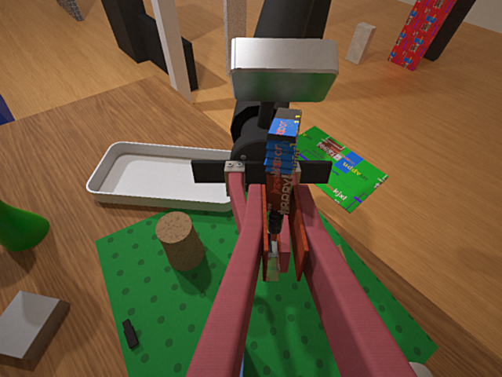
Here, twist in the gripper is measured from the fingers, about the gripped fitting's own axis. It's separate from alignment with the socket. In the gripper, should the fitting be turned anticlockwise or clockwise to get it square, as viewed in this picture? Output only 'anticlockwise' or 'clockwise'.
anticlockwise

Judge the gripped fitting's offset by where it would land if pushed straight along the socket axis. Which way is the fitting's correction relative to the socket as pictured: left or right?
Left

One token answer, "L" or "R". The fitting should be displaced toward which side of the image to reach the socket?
L

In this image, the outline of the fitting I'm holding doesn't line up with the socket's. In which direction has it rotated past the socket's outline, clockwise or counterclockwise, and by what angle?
Clockwise, 14°.
